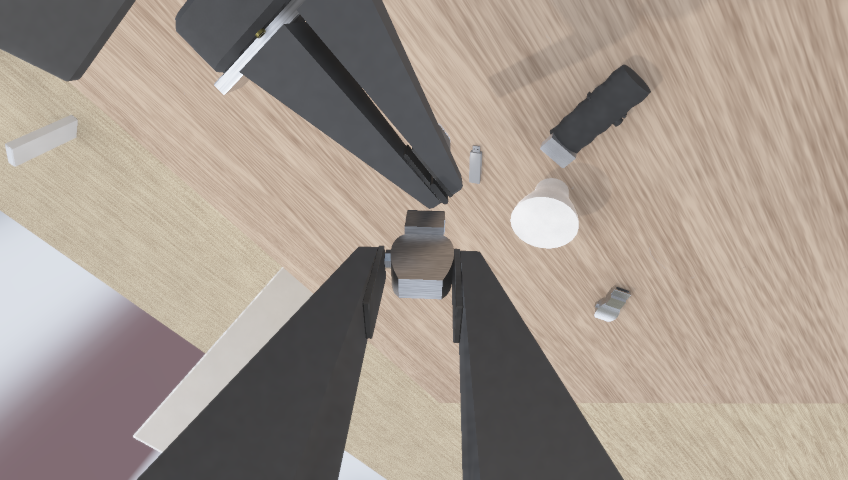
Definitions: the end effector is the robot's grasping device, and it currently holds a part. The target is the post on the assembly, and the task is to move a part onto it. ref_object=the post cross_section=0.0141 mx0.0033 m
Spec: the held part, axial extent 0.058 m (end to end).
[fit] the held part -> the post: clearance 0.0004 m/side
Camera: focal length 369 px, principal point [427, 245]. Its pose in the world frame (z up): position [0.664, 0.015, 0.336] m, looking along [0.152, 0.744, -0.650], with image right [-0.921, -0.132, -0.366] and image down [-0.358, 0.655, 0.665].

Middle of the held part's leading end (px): [425, 217]
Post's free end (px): [439, 194]
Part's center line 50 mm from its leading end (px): [421, 276]
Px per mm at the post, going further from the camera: 1.7
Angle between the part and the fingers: 1 degree
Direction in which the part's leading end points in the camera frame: [0.03, -0.52, 0.86]
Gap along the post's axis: 19 mm
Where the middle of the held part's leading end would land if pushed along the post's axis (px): [427, 201]
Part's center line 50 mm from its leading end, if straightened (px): [420, 277]

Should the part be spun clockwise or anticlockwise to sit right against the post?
clockwise

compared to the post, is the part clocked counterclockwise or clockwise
counterclockwise

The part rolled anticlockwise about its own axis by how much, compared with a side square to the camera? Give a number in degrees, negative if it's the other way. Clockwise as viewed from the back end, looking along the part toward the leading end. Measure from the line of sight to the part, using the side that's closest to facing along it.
+3

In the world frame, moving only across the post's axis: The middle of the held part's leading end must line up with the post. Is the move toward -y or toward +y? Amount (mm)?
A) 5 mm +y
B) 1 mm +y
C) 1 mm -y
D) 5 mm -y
D

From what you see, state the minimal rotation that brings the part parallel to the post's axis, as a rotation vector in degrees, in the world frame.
[0, 0, 0]

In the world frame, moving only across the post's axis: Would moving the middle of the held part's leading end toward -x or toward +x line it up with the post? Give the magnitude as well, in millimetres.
-x, 5 mm

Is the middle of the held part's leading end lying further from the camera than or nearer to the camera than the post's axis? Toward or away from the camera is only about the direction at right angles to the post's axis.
Further

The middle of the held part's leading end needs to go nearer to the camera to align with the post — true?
Yes
